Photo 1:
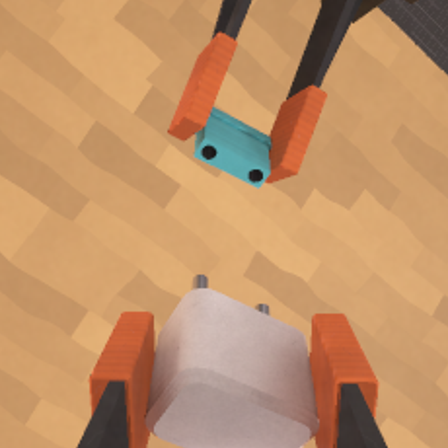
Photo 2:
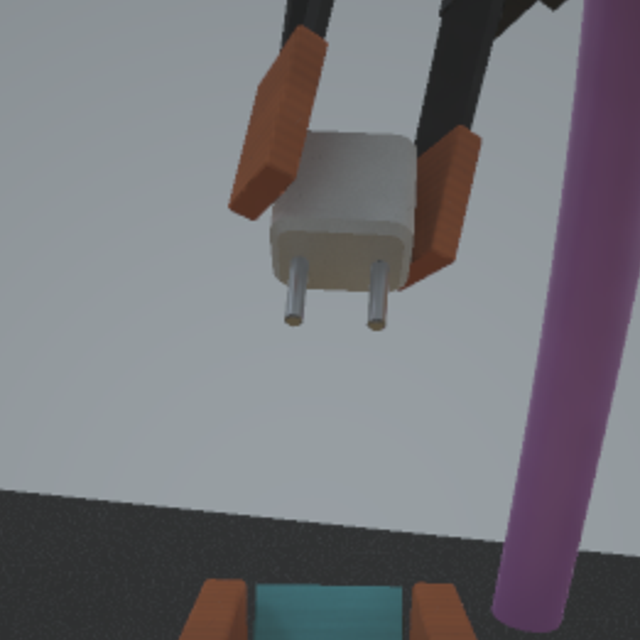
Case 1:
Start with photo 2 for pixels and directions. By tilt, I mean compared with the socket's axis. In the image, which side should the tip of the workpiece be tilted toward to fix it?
Right
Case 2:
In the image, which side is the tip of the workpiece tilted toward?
Left
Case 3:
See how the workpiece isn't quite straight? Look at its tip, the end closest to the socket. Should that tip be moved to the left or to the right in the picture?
Right
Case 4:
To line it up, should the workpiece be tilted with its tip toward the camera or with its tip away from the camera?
Tilt it 6° with its tip toward the camera.
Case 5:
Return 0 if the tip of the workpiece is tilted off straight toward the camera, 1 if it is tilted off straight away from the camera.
1
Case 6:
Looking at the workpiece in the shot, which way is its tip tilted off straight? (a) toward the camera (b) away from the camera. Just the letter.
b
